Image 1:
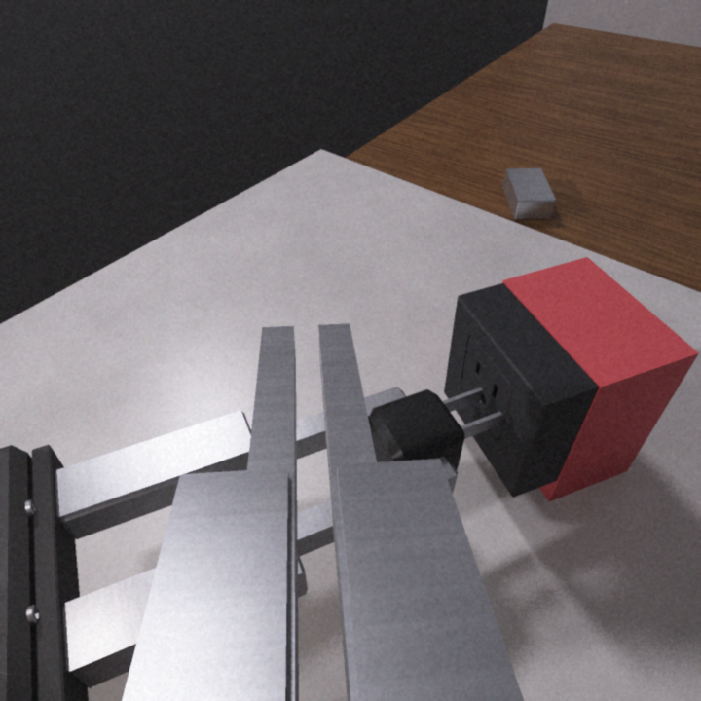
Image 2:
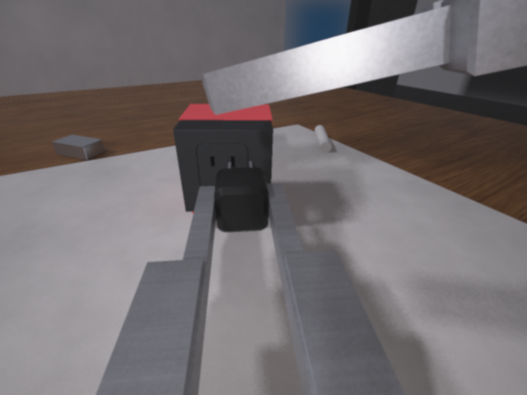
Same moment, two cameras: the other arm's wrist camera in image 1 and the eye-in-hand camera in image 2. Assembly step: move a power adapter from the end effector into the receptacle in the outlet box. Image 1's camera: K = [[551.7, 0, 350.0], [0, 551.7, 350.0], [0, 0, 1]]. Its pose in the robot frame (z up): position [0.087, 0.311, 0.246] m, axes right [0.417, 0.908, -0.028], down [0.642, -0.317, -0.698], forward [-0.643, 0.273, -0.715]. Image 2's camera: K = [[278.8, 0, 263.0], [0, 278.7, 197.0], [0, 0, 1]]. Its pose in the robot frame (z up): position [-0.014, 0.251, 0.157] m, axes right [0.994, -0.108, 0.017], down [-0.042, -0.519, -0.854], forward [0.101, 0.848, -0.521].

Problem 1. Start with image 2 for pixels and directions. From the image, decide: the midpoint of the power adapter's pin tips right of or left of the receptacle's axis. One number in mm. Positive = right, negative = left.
+11.2

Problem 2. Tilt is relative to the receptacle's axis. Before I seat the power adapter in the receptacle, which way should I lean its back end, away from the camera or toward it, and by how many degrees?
Away from the camera, by 2 degrees.

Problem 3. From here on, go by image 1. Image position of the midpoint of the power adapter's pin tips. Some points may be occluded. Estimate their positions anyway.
(488, 414)

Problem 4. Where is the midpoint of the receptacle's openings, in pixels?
(483, 388)

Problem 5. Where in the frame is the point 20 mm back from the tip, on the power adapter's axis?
(442, 431)

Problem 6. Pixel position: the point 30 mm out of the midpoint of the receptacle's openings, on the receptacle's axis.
(414, 411)

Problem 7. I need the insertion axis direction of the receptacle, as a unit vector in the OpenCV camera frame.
[0.94, -0.27, 0.23]

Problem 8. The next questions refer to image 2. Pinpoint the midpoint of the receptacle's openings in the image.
(223, 169)

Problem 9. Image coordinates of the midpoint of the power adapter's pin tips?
(240, 173)

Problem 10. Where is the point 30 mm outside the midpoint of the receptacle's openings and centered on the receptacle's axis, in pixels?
(218, 193)

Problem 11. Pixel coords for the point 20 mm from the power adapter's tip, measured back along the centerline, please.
(241, 188)

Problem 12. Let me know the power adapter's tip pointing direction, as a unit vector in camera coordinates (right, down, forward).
[-0.09, -0.50, 0.86]

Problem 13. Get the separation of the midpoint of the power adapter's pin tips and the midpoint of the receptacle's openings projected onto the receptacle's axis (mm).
4.4

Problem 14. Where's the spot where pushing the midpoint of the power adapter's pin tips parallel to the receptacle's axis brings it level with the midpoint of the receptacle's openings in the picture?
(240, 170)

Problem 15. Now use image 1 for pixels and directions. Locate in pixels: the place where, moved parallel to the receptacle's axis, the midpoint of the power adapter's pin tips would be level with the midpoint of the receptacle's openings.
(498, 411)

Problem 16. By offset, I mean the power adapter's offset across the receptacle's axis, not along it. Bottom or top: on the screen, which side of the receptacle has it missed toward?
bottom

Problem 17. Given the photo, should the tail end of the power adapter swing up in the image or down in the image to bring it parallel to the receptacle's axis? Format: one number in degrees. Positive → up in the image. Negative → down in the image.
+2
